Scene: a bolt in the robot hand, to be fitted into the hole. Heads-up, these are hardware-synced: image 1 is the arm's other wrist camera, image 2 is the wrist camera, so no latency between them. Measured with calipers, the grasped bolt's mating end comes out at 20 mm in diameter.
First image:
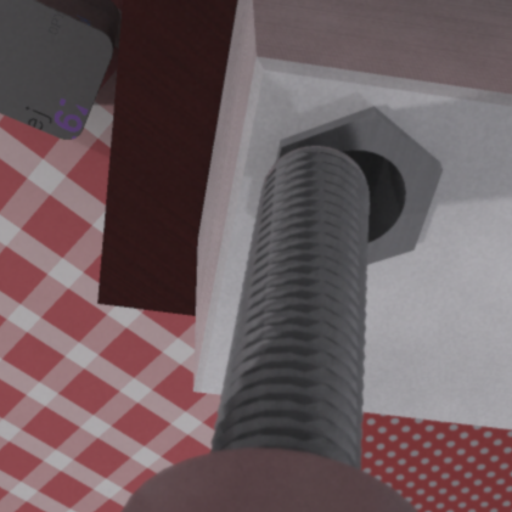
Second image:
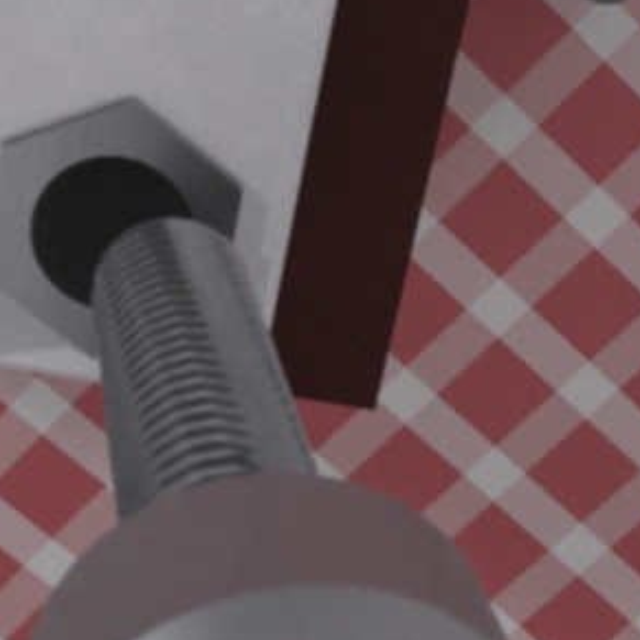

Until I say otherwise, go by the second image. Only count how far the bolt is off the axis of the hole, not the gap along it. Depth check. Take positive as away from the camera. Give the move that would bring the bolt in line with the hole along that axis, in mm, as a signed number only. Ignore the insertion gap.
-3.6
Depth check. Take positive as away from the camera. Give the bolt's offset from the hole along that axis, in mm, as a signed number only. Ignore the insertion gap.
+3.6
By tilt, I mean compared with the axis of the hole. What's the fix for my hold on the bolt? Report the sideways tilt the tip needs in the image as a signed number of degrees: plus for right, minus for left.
7°
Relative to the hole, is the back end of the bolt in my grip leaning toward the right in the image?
Yes
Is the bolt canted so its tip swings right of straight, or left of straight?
Left
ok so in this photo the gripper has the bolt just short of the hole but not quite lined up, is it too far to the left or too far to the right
too far to the right
